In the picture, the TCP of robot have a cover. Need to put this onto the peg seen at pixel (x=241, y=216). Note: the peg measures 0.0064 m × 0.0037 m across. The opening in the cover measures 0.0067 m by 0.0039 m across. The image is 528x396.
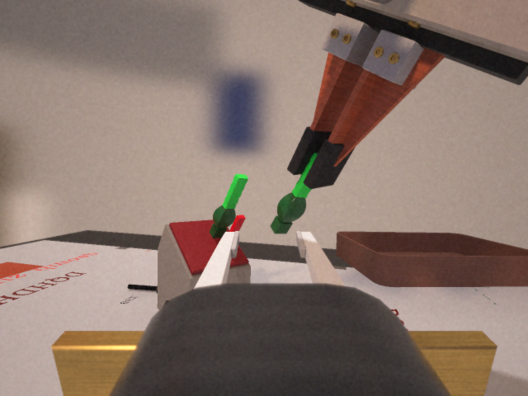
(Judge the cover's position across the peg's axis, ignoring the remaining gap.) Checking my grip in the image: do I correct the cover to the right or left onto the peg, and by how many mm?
Left, 29.0 mm
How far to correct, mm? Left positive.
29.0 mm
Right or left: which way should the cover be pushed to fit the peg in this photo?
It should be pushed to the left.
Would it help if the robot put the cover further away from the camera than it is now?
Yes
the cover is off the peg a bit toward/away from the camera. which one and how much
toward, 12.2 mm
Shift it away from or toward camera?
Away
